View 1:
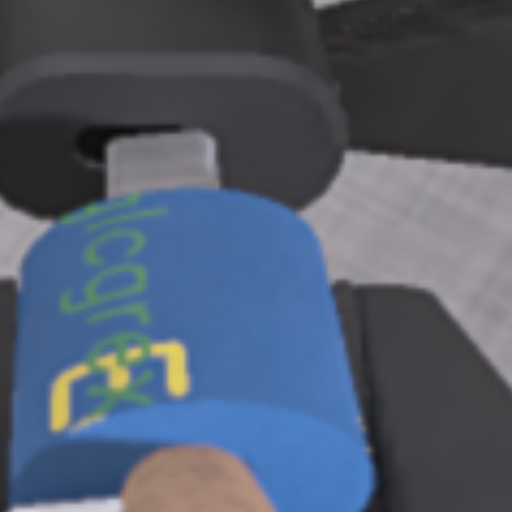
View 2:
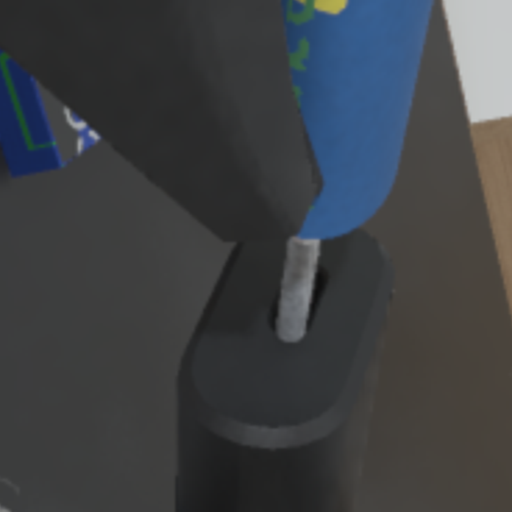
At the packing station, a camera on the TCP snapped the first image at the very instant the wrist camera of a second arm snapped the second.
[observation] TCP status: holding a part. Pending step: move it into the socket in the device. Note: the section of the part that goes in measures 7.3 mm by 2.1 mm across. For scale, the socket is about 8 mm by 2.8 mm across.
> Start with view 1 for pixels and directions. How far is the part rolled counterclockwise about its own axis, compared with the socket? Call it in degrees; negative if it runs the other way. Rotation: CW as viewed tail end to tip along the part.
+7.7
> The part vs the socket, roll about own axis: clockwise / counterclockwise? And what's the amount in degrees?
counterclockwise, 7.7°
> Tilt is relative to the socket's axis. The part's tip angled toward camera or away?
away
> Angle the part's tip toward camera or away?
toward
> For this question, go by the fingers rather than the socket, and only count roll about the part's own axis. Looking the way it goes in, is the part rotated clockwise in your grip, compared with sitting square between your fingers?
No
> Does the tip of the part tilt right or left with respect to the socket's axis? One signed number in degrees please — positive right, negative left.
+0.5
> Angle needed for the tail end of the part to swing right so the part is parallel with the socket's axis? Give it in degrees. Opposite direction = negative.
+0.5
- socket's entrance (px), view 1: [135, 147]
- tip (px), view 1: [159, 147]
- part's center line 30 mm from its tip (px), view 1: [182, 406]
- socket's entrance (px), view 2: [298, 297]
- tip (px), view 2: [294, 310]
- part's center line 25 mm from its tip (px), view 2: [337, 31]
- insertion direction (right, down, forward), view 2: [0.00, 0.70, 0.72]
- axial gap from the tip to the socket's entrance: 0.0002 m
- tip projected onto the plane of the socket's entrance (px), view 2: [294, 312]
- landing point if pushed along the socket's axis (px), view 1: [159, 146]
